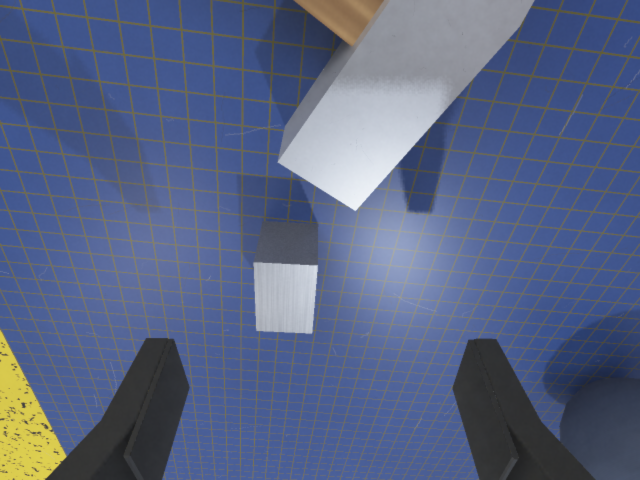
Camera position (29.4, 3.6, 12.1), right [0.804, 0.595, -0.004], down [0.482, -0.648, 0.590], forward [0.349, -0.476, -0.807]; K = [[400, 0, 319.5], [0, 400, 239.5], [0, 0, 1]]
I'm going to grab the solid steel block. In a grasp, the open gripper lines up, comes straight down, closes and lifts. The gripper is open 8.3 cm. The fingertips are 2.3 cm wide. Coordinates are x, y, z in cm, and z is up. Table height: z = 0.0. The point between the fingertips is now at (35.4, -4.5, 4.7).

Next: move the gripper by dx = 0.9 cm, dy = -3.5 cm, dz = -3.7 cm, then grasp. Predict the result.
The fingers miss it, and close on air.
